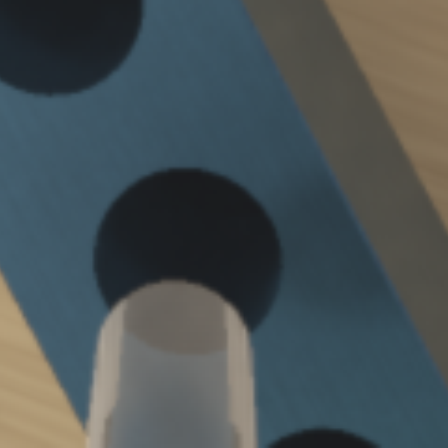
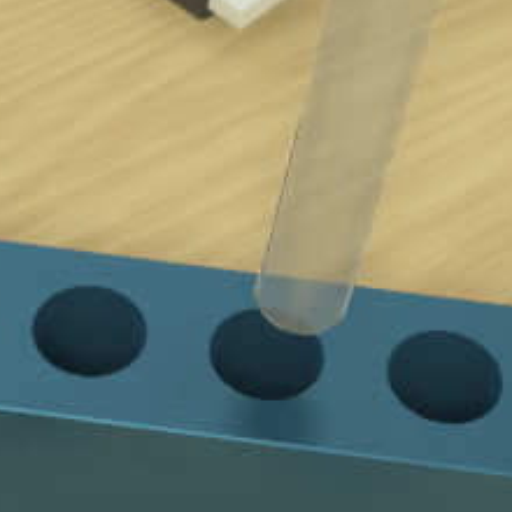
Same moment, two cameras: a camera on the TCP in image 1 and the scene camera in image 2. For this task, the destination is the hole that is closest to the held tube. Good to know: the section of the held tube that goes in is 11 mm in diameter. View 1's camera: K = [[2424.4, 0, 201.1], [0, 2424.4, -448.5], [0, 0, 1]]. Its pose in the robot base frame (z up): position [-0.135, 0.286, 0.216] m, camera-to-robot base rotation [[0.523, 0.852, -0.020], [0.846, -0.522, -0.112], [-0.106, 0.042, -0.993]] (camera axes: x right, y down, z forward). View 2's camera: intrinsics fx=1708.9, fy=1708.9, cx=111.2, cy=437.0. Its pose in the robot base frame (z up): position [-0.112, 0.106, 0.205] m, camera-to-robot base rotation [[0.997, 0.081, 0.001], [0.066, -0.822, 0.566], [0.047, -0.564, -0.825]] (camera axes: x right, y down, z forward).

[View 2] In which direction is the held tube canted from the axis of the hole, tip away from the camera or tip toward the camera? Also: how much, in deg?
6 degrees toward
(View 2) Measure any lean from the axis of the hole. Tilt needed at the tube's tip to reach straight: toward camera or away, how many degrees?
Away, 6°
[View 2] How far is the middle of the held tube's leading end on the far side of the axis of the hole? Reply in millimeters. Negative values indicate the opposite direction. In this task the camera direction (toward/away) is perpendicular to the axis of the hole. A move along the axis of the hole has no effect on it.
-1
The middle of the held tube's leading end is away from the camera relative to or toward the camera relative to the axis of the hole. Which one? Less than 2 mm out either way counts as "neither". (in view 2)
neither
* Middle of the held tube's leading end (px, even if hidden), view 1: (173, 353)
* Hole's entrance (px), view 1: (187, 261)
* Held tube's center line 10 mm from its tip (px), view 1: (172, 409)
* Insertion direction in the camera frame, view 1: [0.11, -0.04, 0.99]
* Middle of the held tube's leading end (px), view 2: (299, 303)
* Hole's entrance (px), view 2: (266, 353)
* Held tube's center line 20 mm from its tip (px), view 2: (334, 177)
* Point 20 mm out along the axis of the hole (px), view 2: (287, 248)
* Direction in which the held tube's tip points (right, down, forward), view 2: [-0.11, 0.63, 0.77]
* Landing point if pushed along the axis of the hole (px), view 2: (286, 362)
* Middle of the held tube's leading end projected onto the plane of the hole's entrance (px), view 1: (191, 296)
